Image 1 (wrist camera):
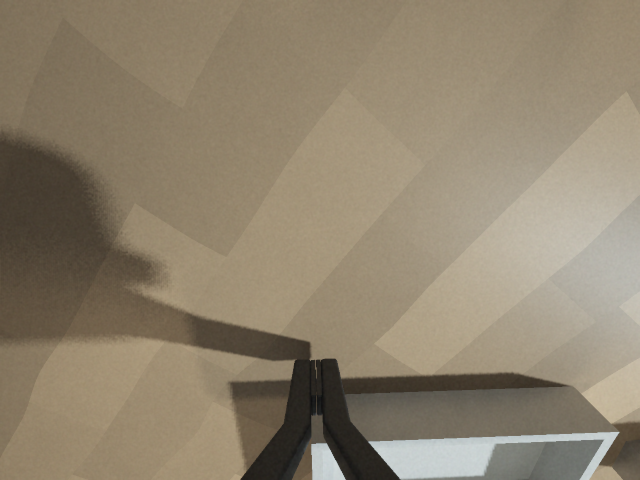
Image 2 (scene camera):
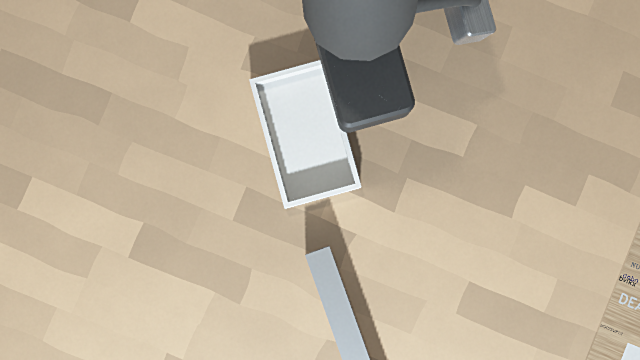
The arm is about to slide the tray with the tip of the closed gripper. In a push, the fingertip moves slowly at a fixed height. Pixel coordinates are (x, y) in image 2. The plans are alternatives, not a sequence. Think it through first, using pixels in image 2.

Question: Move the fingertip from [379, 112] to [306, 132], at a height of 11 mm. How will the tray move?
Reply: Center of mass: [305, 134]
Looking along the push, its line passes 1 mm right of the center of mass.
That leaves almost no lever to turn it.
Answer: It slides along with almost no turn.

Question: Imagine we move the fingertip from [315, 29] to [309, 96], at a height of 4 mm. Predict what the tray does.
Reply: Center of mass: [305, 134]
The line of the push goes through the center of mass.
That leaves almost no lever to turn it.
Answer: It slides along with almost no turn.

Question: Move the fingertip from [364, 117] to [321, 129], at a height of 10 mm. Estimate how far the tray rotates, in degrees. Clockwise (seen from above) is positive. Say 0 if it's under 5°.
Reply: Center of mass: [305, 134]
The line of the push goes through the center of mass.
That leaves almost no lever to turn it.
Answer: 0
